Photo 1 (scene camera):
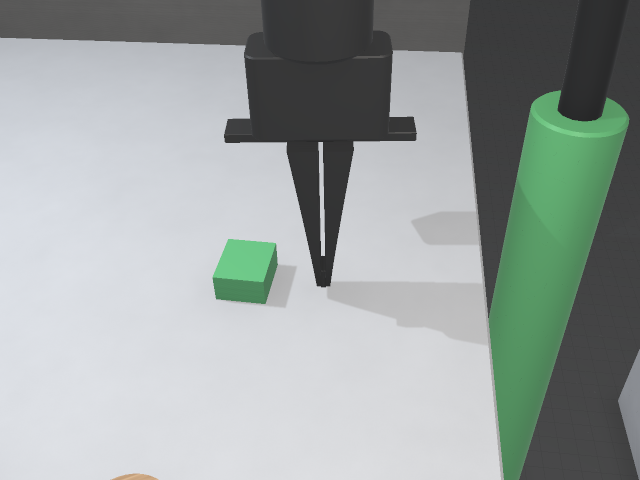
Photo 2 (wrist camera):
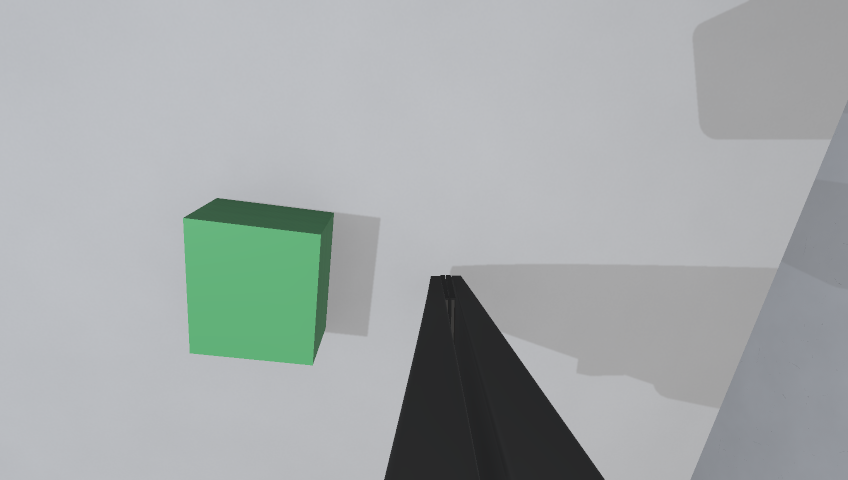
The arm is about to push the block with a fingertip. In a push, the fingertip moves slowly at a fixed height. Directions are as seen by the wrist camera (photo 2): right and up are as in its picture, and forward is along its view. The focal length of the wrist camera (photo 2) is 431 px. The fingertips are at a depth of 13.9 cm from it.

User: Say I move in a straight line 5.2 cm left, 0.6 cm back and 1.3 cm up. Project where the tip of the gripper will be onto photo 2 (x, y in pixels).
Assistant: [277, 259]

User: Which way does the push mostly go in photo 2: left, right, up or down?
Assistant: left

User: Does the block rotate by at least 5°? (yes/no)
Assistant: yes

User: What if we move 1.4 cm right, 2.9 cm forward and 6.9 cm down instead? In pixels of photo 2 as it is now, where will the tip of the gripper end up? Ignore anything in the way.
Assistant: [476, 464]

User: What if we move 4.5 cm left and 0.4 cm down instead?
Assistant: [305, 308]

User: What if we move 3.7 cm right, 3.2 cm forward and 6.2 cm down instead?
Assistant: [533, 442]
